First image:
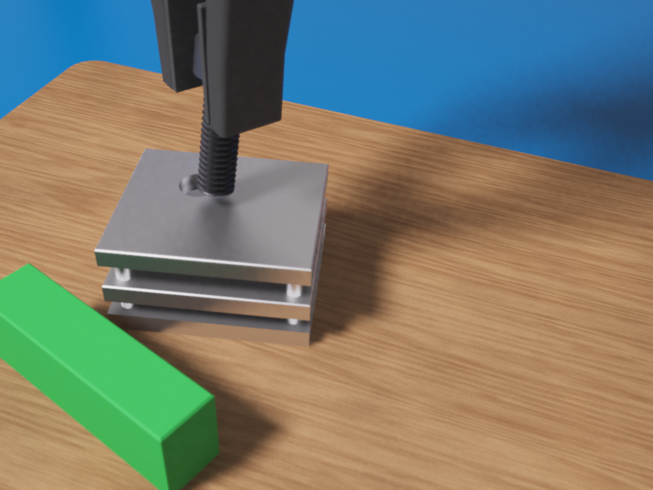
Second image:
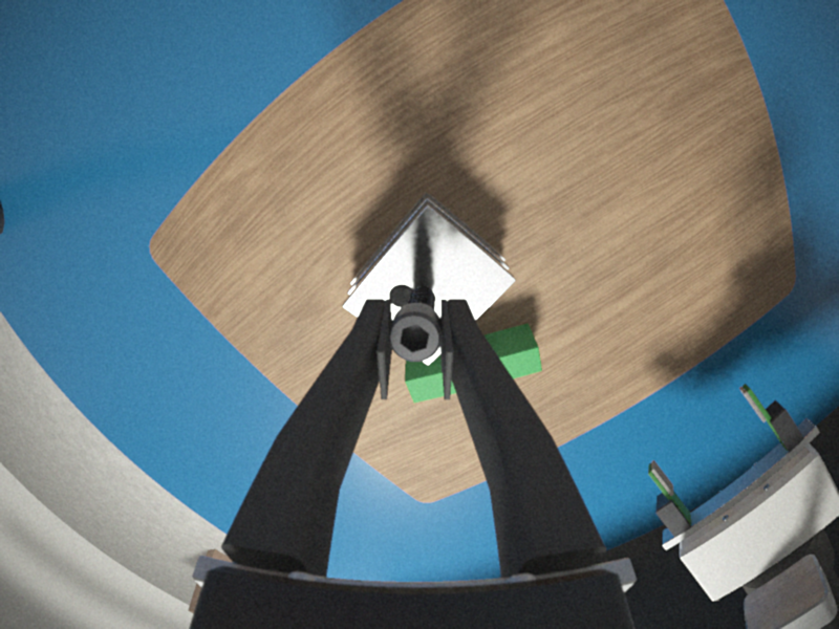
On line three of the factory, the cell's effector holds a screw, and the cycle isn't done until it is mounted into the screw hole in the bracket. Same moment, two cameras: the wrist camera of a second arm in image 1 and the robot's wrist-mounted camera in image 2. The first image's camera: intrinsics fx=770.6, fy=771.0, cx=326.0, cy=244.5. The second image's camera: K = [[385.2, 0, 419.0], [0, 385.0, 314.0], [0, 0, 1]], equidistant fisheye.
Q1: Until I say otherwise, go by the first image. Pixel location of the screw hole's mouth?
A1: (198,185)

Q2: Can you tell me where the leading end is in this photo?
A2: (215,189)

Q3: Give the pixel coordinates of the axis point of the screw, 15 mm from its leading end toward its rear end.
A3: (219,145)

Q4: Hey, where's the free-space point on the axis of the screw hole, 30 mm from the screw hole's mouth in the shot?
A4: (192,104)

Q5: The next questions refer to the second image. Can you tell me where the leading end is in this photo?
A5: (423,297)

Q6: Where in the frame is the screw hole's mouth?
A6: (402,296)

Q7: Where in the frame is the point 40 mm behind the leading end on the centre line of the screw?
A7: (416,329)

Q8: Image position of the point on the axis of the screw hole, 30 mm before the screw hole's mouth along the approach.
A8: (399,329)

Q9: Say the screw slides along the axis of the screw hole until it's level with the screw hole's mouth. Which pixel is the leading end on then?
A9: (423,293)

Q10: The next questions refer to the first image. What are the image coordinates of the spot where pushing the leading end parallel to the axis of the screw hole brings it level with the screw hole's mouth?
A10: (216,199)

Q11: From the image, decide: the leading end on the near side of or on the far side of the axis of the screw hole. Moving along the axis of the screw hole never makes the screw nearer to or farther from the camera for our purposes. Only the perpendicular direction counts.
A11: near side

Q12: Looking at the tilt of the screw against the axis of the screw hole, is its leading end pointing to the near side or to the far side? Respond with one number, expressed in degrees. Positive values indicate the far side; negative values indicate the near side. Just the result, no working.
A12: -8.1
